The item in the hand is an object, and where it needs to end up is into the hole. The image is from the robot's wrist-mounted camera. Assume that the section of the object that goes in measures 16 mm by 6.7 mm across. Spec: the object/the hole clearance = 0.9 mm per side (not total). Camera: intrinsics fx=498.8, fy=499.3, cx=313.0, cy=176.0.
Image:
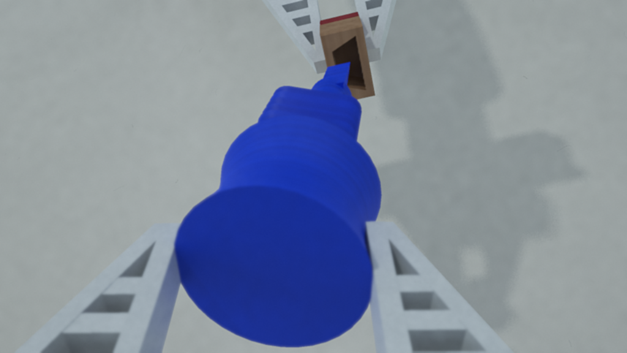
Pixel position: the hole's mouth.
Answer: (348, 66)
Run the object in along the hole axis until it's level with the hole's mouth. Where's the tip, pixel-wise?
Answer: (335, 73)
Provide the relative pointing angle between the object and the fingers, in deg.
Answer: 10°
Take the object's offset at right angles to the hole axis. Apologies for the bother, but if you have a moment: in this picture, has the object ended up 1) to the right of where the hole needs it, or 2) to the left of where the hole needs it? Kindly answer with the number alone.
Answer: 2
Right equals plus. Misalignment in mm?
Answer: -4.5 mm
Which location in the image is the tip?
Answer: (336, 84)
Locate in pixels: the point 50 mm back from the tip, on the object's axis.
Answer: (308, 165)
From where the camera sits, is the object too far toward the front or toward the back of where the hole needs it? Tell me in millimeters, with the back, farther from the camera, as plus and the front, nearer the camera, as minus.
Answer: +1.6 mm
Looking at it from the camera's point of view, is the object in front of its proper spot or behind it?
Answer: behind
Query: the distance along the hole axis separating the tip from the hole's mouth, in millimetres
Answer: 11.5 mm
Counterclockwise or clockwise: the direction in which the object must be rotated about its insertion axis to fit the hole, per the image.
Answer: counterclockwise
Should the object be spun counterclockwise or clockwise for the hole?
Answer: Counterclockwise
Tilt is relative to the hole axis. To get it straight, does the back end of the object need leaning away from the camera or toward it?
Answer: Toward the camera
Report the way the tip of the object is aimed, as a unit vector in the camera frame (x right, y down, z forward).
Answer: [0.17, -0.53, 0.83]
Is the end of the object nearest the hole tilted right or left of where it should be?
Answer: right
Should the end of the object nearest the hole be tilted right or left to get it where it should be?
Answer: left
